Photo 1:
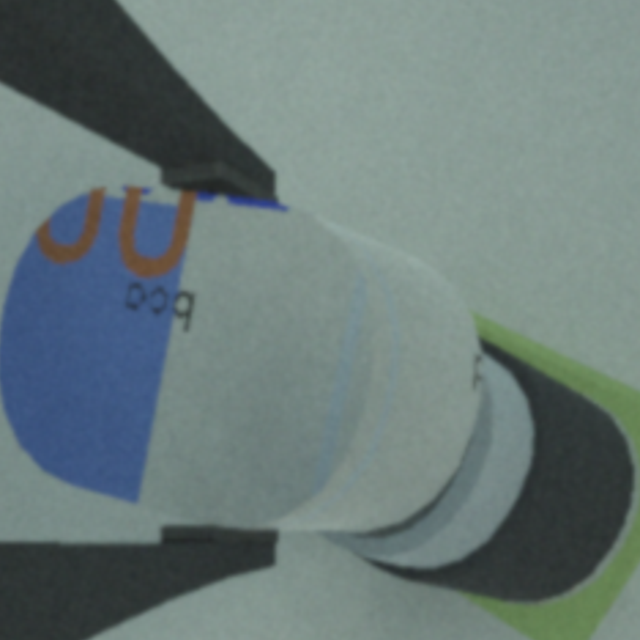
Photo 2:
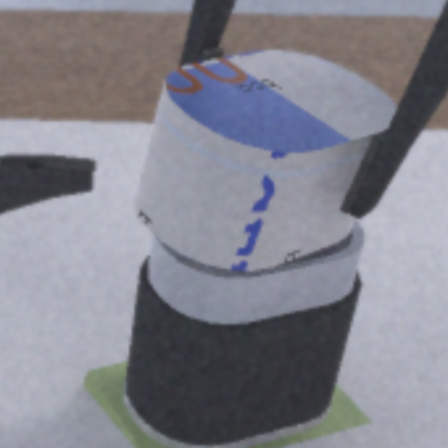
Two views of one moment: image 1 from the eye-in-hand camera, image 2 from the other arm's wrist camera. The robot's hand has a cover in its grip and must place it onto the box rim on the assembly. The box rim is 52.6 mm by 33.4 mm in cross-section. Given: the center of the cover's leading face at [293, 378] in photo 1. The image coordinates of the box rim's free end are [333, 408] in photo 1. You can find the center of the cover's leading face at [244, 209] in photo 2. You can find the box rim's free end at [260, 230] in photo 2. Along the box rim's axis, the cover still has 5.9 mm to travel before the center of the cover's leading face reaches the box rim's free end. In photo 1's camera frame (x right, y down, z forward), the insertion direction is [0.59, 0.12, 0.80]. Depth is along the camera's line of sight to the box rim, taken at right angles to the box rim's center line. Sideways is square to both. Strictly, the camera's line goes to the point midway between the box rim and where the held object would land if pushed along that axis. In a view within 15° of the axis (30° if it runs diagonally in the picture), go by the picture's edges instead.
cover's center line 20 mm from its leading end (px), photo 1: [215, 361]
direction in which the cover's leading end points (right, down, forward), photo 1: [0.56, 0.00, 0.83]
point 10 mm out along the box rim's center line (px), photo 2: [267, 194]
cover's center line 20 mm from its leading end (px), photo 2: [269, 138]
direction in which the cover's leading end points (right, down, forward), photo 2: [-0.19, 0.82, 0.55]
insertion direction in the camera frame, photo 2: [-0.06, 0.85, 0.52]
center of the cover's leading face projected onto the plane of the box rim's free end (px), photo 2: [240, 230]
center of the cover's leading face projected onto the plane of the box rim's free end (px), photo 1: [315, 387]
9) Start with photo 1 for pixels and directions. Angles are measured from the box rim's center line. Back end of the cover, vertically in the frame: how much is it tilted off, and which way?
6°, down
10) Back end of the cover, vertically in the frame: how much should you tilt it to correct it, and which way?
6°, up
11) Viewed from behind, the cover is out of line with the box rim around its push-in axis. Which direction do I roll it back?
Clockwise
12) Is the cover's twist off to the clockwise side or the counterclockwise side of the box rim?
counterclockwise
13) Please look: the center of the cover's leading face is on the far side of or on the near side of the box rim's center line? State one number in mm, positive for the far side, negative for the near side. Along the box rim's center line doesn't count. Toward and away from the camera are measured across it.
4.3
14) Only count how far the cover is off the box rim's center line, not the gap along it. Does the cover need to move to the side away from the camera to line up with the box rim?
No
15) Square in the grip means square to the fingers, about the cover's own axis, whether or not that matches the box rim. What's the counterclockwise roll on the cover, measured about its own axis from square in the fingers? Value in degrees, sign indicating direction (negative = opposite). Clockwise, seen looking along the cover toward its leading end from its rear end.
-14
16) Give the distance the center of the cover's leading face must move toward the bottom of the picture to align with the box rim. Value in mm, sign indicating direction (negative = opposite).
1.9
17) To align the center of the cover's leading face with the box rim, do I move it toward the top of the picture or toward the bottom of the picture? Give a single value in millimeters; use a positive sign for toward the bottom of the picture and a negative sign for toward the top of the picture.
1.9
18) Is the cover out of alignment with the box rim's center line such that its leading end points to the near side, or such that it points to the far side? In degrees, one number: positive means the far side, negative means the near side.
5
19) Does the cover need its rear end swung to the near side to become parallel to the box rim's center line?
no
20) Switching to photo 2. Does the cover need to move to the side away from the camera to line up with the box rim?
Yes
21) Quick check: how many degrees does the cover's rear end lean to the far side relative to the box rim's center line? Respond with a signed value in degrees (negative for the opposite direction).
0
